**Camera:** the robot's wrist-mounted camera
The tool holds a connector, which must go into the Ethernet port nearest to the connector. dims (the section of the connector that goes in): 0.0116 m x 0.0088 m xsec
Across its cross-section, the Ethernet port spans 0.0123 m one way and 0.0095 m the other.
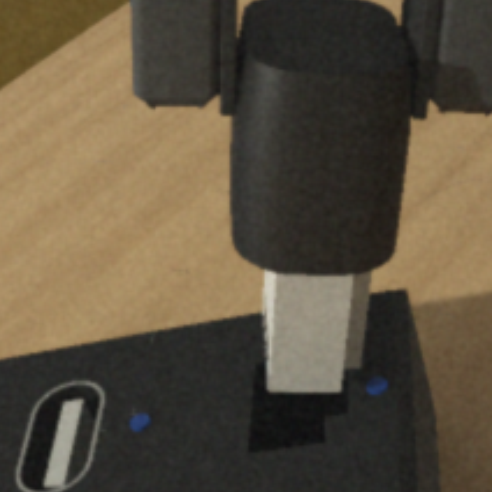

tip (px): (299, 353)
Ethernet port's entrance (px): (288, 401)
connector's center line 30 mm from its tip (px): (321, 68)
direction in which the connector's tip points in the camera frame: [0.00, 0.72, 0.69]
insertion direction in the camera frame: [0.30, 0.68, 0.66]
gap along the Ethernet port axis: 2.8 mm
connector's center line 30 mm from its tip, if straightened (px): (207, 83)
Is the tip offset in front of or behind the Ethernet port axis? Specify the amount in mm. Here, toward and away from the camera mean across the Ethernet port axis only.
behind, 2.8 mm
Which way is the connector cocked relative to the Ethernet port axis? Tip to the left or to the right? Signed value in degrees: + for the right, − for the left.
-18
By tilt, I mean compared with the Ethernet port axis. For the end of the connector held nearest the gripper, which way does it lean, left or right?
right
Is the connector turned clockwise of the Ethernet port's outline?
No.
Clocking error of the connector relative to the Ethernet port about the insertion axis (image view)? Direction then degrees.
CCW 6 deg
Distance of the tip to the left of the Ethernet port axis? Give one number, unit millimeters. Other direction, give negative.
-2.5
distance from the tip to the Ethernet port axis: 3.8 mm
